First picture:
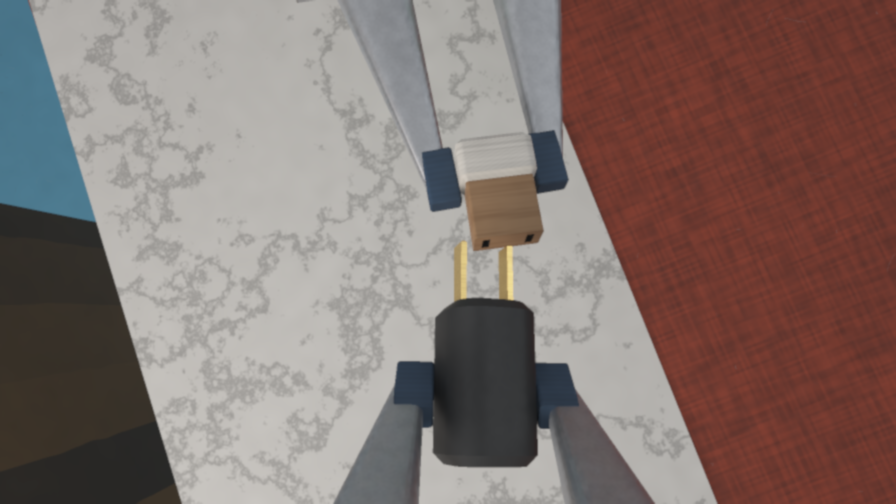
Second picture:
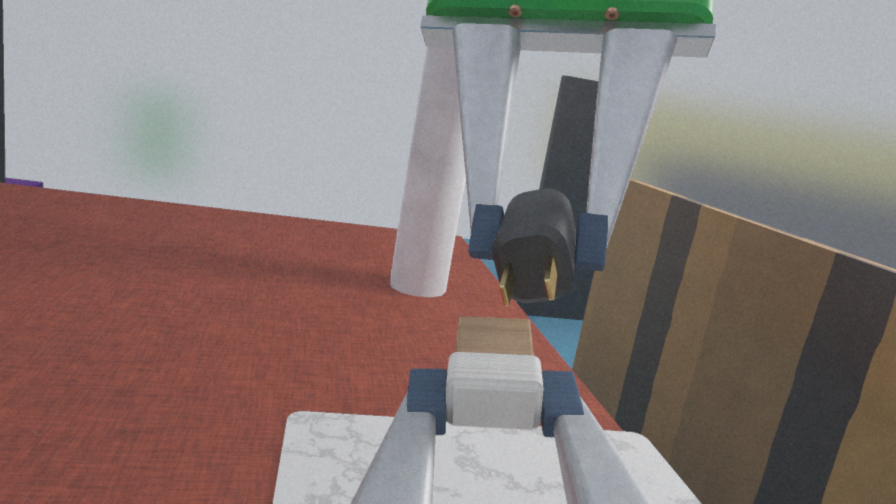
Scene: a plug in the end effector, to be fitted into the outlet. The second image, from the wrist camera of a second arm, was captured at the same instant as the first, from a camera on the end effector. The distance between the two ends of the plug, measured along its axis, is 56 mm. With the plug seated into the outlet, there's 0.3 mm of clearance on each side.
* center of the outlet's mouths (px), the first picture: [507, 241]
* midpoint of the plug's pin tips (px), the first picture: [483, 245]
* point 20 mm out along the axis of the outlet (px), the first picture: [519, 308]
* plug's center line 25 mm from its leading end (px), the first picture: [483, 339]
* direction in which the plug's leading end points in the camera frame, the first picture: [0.01, -0.96, 0.28]
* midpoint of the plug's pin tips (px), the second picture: [526, 293]
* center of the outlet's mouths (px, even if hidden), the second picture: [493, 335]
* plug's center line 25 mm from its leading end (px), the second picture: [534, 256]
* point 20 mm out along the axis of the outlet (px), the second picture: [493, 299]
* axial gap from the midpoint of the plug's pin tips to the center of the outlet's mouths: 4.1 mm
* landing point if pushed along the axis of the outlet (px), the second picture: [527, 300]
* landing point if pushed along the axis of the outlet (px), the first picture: [480, 231]

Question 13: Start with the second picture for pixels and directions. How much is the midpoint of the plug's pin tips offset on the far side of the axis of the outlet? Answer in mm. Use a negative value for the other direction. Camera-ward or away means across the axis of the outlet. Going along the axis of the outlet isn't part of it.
-10.8

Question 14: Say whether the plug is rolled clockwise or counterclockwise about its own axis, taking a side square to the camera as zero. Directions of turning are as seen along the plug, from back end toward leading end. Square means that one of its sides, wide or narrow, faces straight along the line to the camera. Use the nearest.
clockwise

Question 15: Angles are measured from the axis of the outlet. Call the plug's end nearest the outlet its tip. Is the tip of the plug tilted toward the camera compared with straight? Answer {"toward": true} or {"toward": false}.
{"toward": true}

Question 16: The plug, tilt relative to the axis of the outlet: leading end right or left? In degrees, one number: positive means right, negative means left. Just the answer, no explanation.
-8

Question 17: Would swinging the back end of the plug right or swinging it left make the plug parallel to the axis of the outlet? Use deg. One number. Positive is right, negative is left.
-8

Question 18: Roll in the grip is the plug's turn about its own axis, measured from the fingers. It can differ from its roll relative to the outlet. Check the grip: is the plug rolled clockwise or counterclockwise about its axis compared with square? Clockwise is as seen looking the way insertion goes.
clockwise

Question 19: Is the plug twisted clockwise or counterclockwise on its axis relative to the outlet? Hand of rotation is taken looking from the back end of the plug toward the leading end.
clockwise
